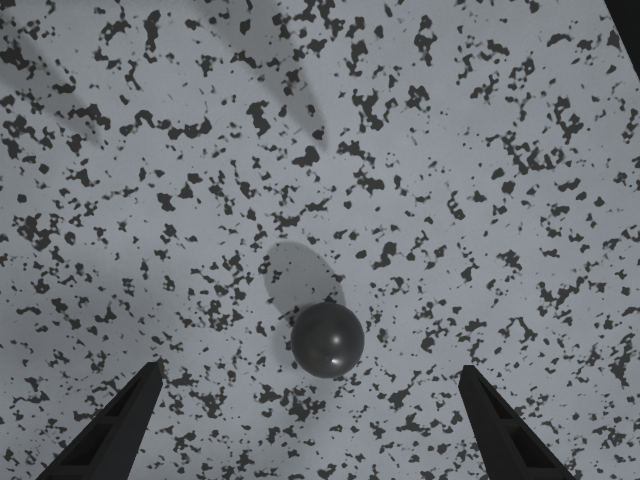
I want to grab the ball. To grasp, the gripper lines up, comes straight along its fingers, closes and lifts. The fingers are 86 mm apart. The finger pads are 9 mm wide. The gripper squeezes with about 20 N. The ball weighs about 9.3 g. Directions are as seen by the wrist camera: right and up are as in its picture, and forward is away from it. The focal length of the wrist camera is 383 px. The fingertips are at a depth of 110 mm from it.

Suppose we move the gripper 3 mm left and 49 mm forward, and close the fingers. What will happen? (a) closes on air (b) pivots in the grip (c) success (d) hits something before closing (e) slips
c
